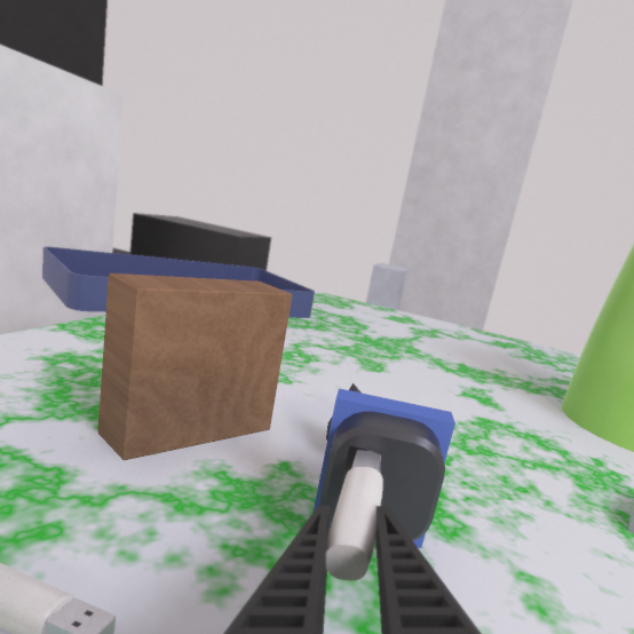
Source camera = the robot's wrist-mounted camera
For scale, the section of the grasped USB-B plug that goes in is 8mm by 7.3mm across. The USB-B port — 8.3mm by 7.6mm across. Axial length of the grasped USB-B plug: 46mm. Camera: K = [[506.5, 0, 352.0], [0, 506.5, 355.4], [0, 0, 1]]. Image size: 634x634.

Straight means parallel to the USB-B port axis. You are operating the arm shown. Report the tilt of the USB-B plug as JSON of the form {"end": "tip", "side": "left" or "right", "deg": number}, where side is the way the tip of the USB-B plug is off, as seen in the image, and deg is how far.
{"end": "tip", "side": "right", "deg": 4}

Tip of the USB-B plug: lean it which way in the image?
Left

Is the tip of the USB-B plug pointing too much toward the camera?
Yes

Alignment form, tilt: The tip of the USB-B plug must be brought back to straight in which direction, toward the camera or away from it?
The tip must be brought back 2° away from the camera.

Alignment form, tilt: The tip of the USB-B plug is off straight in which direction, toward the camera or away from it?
The tip is off straight by 2° toward the camera.

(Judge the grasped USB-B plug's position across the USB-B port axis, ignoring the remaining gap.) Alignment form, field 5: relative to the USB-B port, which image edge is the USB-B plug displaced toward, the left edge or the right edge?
Right edge

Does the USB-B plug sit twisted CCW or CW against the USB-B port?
It sits twisted 11° CCW.
